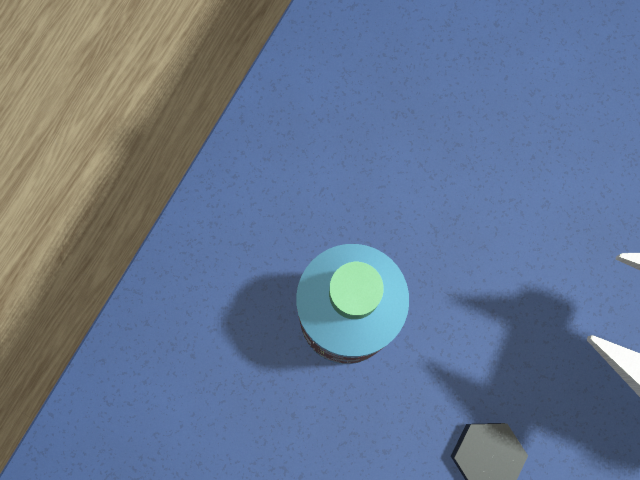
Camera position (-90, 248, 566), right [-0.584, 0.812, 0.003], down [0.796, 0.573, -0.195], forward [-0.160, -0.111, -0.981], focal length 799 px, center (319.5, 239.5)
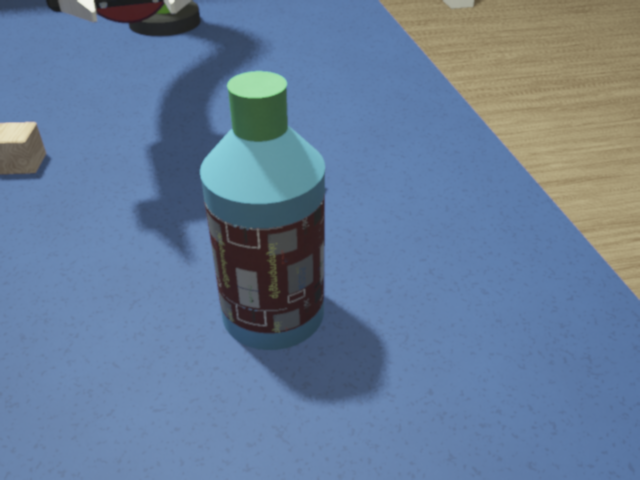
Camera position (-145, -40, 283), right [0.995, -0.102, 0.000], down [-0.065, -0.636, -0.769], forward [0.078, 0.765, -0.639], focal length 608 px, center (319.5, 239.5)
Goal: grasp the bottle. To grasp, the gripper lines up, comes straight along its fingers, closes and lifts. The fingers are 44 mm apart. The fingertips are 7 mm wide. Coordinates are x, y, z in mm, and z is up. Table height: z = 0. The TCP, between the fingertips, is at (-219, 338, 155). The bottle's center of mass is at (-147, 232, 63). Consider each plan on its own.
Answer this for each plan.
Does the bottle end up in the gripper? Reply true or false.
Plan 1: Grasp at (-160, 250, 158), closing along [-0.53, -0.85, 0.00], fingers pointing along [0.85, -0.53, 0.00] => false
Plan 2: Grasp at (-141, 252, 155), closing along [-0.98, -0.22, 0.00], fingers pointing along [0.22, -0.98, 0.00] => false
